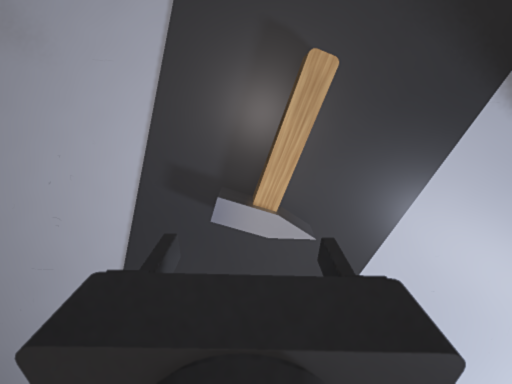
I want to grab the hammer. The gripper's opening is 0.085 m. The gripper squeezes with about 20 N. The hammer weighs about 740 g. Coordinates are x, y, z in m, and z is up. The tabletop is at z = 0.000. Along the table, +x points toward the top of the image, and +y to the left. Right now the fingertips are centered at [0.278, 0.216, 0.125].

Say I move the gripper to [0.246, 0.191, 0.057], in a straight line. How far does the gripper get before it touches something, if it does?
All the way

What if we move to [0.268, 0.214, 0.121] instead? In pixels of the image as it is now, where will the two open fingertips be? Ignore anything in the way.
[186, 254] and [317, 257]

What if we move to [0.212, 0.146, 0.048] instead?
[277, 250] and [356, 252]
